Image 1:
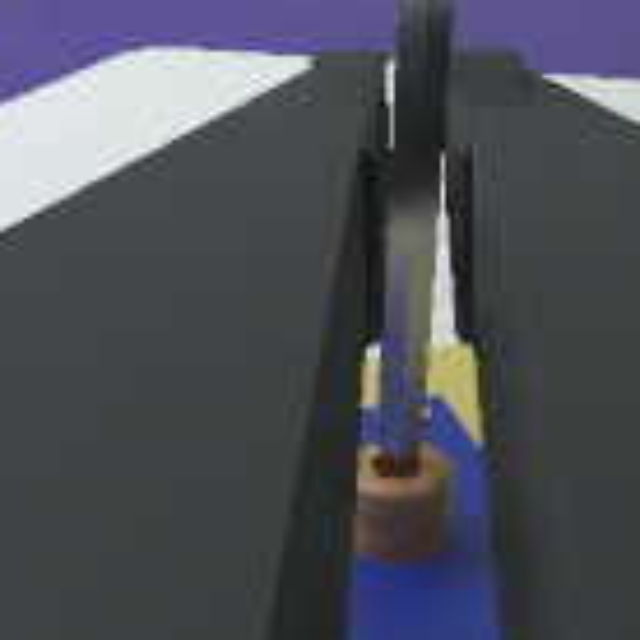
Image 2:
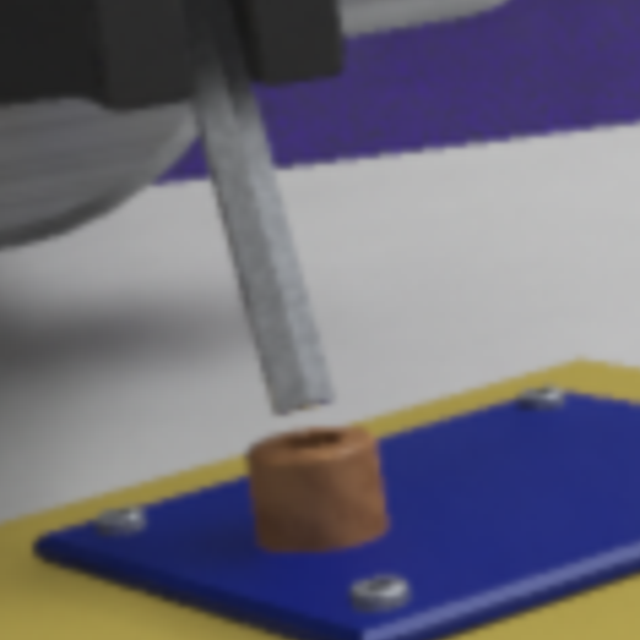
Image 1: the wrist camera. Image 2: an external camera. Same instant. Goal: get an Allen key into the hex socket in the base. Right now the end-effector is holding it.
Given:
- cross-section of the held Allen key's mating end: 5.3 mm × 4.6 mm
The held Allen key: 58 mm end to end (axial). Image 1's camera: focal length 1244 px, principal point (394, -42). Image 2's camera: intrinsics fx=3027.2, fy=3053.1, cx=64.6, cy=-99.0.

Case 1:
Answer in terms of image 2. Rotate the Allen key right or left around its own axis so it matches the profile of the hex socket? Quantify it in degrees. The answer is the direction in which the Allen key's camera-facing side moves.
Hard to tell from this view: somewhere between 9° left and 25° right. I'd look again from closer, or from another side.
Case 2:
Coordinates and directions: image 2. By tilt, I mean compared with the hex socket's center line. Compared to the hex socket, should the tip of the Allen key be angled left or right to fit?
Left.
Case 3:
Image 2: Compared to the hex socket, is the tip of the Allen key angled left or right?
Right.
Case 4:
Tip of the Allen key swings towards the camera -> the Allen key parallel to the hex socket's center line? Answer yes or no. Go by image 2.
no
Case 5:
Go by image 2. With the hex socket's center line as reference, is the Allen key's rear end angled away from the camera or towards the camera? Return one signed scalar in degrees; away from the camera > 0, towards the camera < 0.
+13
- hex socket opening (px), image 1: (399, 464)
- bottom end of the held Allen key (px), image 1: (398, 441)
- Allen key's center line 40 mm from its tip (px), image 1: (421, 81)
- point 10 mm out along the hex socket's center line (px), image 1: (397, 368)
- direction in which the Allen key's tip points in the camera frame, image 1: [-0.05, 0.92, 0.40]
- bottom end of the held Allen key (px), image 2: (305, 409)
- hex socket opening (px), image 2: (309, 441)
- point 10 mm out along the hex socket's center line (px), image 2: (290, 312)
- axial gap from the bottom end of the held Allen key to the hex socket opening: 0.25 cm
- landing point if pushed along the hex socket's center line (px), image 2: (309, 441)
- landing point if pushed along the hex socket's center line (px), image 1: (399, 464)
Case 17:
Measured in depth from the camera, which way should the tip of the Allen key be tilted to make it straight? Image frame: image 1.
Toward the camera
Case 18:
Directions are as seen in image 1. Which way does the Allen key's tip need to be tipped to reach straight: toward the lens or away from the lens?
Toward the lens, by 14°.
